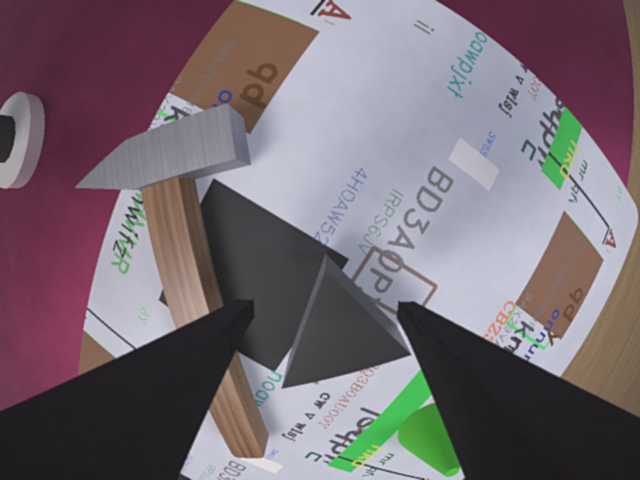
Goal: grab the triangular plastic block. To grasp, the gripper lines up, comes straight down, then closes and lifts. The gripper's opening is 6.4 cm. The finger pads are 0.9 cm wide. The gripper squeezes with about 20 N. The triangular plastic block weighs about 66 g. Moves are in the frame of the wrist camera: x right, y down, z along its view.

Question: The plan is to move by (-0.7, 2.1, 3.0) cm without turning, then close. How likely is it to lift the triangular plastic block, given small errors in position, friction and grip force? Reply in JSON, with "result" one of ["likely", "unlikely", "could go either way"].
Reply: {"result": "unlikely"}

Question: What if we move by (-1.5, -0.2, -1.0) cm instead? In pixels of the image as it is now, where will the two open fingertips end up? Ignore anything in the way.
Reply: (214, 306) and (367, 311)

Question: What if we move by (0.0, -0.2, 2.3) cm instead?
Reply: (263, 293) and (385, 295)

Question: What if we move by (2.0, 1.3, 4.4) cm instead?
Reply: (303, 312) and (408, 312)

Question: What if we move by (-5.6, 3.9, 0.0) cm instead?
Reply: (158, 371) and (275, 387)
